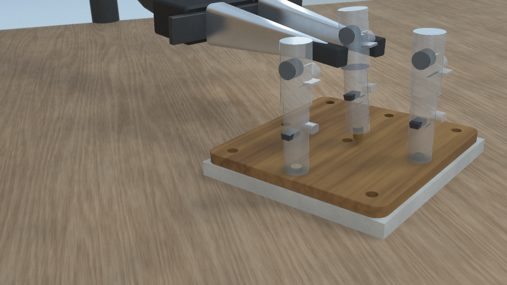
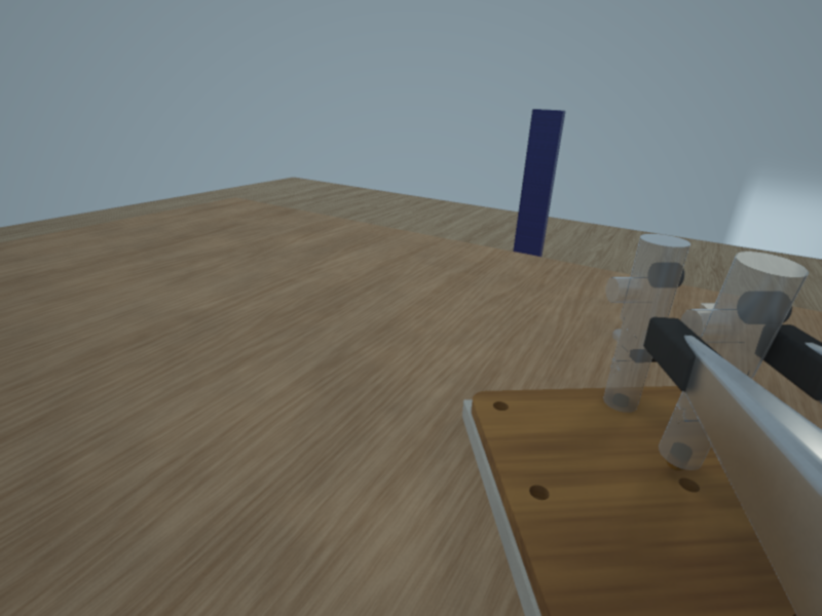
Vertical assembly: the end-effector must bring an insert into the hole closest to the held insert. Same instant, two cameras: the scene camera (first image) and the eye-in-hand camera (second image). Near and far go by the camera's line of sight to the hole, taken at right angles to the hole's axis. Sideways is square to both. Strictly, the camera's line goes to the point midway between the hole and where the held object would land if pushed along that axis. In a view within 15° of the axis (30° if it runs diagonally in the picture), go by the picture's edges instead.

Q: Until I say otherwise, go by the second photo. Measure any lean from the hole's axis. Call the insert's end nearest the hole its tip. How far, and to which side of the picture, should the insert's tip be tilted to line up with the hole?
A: 4° to the right
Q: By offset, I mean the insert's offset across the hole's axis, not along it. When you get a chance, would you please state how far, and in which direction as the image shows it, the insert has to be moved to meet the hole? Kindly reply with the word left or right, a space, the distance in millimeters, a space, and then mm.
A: right 6.6 mm
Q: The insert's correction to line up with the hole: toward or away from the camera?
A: Toward
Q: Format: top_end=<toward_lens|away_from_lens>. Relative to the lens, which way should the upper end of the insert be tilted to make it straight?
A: top_end=away_from_lens
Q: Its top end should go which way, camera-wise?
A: Away from the camera.
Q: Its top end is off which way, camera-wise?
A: Toward the camera.
